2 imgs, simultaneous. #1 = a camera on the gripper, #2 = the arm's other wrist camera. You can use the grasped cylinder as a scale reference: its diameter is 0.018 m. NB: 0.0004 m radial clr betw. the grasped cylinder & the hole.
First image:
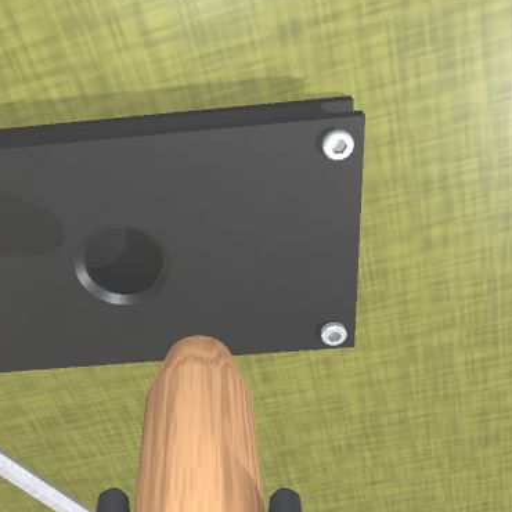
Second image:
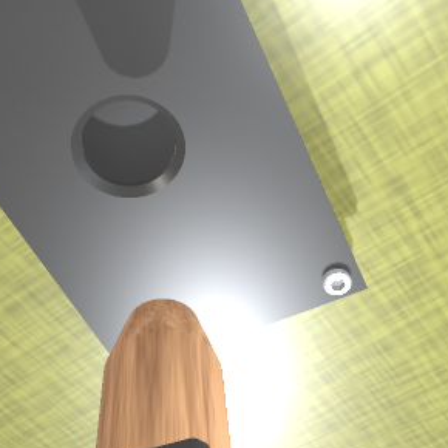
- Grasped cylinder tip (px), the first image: (199,360)
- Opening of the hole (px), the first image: (122,265)
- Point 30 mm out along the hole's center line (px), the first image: (103,353)
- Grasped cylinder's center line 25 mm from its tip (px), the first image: (199,478)
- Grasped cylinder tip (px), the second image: (162,326)
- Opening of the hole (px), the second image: (128,148)
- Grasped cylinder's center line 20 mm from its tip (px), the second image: (163,426)
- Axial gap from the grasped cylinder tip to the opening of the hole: 32.3 mm
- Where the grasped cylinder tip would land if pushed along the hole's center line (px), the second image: (162,220)
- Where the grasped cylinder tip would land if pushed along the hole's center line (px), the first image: (199,265)

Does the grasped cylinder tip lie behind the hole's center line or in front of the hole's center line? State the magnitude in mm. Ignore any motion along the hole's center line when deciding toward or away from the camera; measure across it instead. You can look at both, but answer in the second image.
Behind, 16.3 mm

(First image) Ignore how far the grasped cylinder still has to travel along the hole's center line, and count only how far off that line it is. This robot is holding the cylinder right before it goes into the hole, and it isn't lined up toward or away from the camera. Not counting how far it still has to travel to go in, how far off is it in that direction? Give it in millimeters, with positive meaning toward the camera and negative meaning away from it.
+2.6 mm

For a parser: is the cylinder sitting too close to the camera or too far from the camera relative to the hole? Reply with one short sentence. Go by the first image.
It is too close to the camera.
